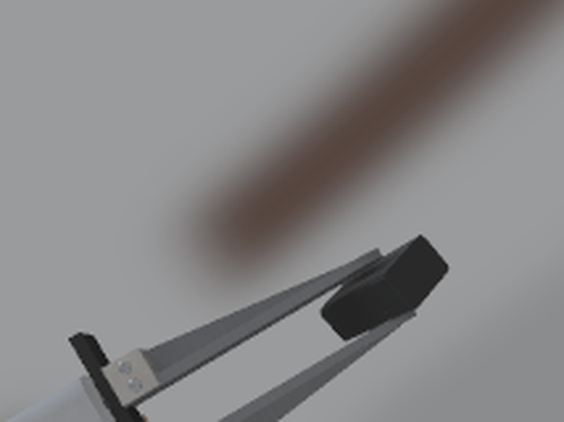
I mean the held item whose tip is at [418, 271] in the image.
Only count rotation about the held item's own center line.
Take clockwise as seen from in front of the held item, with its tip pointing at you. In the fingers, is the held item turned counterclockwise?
Yes
